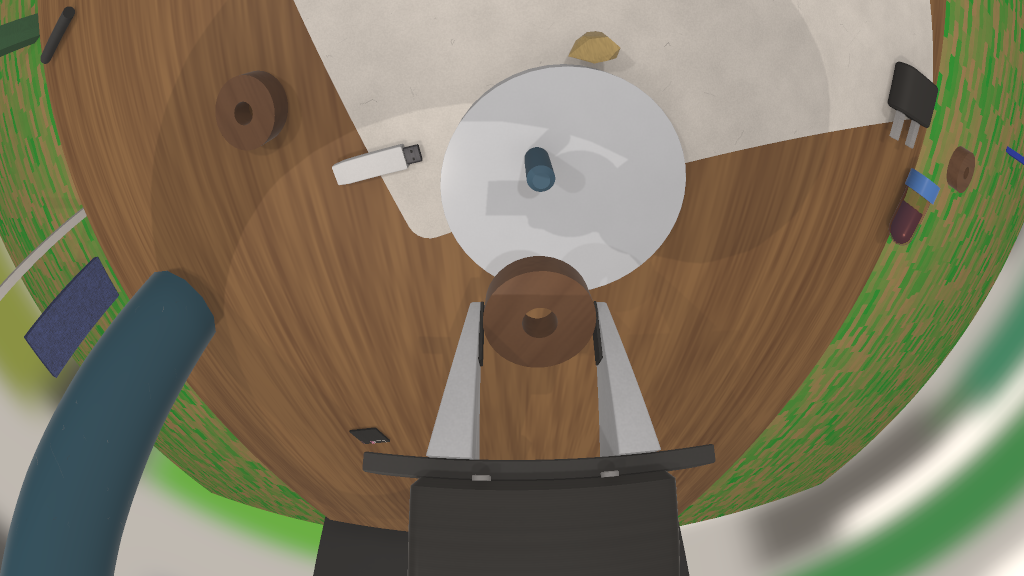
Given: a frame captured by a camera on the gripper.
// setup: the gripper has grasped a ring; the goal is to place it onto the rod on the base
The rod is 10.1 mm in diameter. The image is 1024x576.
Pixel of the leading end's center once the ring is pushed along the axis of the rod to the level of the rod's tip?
(534, 268)
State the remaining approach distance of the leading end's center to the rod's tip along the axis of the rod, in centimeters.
2.2 cm
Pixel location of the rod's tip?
(541, 180)
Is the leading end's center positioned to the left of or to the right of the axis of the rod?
Left
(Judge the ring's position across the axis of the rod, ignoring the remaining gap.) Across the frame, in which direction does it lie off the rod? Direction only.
left
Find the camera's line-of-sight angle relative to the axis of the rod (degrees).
22.3°
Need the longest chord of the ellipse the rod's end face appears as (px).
18 px
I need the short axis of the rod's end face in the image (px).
16 px
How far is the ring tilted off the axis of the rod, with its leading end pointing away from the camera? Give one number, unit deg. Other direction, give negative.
11.4
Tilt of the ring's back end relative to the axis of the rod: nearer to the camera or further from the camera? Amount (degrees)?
Nearer, 11.4°
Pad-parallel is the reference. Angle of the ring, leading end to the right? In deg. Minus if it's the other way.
0.2
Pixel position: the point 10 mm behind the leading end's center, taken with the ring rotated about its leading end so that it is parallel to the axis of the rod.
(539, 324)
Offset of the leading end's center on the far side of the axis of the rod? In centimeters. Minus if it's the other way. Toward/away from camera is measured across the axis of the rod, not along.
3.6
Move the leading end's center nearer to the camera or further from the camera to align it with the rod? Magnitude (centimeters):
Nearer, 3.6 cm
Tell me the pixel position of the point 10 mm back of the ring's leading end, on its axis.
(539, 319)
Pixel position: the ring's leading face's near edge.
(530, 256)
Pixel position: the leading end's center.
(537, 304)
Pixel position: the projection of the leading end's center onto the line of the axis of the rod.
(547, 208)
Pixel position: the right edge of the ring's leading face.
(589, 297)
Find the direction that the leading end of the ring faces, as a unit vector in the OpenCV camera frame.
[0.00, -0.45, 0.89]
